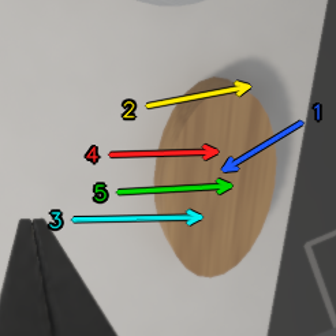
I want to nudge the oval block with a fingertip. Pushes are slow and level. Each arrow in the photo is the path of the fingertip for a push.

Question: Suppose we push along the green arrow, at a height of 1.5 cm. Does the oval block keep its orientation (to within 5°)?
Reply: Yes.

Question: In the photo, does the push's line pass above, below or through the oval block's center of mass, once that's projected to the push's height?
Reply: Through it

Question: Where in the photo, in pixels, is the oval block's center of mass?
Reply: (212, 182)

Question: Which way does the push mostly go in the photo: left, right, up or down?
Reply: right
